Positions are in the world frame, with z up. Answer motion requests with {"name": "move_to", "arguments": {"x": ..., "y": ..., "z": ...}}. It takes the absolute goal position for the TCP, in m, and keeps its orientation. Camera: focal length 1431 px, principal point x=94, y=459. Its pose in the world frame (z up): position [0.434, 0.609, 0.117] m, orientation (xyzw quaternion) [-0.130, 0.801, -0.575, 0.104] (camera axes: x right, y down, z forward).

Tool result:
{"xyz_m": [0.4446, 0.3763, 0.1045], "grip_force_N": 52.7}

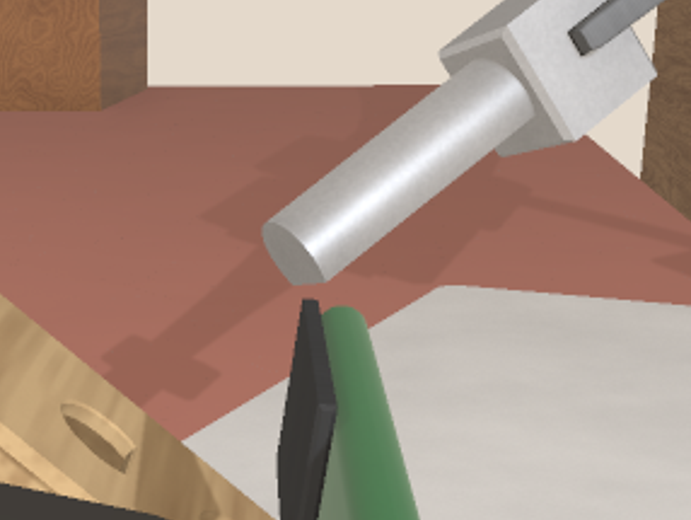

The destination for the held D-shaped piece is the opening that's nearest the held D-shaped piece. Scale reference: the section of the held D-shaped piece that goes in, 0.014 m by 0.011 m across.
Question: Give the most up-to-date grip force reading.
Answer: 52.7 N
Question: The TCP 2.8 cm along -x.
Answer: {"name": "move_to", "arguments": {"x": 0.4166, "y": 0.3763, "z": 0.1045}}
